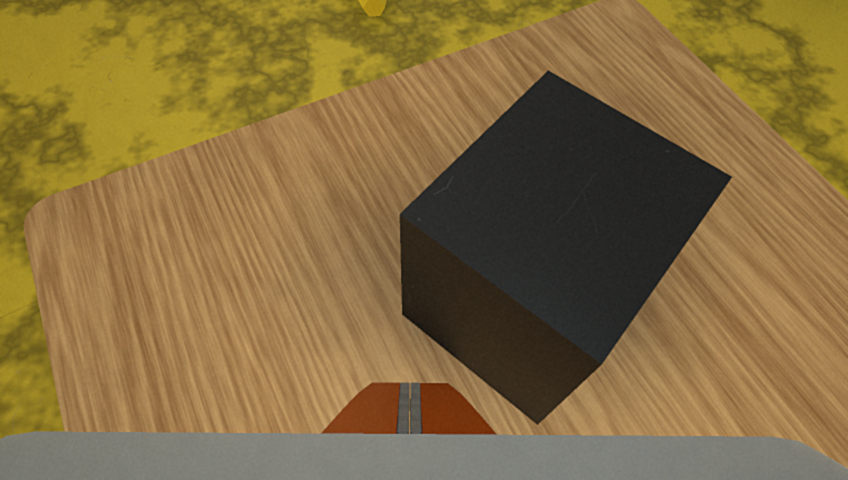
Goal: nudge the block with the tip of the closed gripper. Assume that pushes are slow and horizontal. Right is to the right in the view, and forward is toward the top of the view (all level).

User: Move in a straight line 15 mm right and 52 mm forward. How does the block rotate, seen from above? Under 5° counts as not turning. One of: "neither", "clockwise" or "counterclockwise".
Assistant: clockwise
